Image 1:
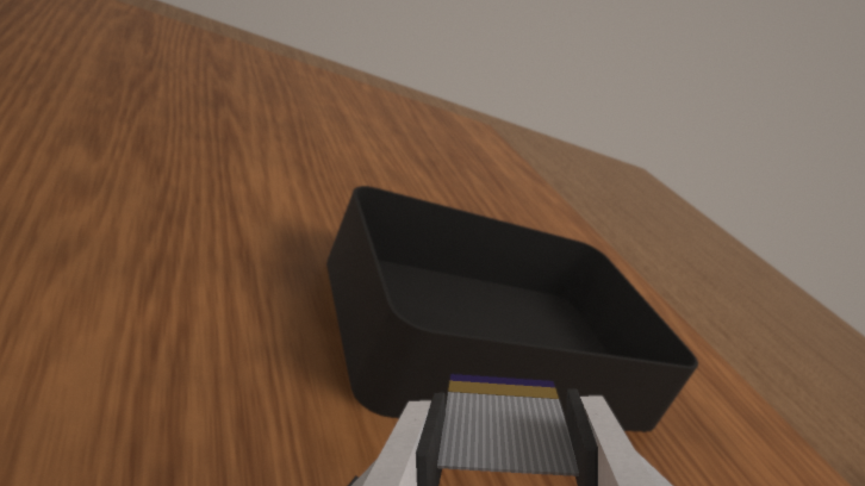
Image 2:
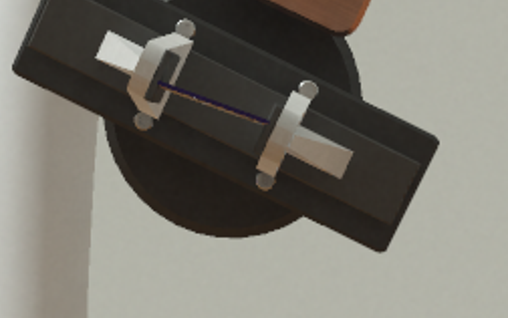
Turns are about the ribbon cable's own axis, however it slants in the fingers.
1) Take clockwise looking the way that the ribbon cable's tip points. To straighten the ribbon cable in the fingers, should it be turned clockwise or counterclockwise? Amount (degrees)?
Counterclockwise, 6°
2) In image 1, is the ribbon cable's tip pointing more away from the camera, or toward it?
Away
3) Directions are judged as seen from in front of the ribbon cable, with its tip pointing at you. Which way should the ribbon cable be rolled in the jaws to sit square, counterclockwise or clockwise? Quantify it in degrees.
Clockwise, 6°
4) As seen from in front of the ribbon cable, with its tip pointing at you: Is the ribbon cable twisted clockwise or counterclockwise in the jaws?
Counterclockwise
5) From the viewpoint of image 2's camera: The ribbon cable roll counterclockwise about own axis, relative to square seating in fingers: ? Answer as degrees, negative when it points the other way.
6
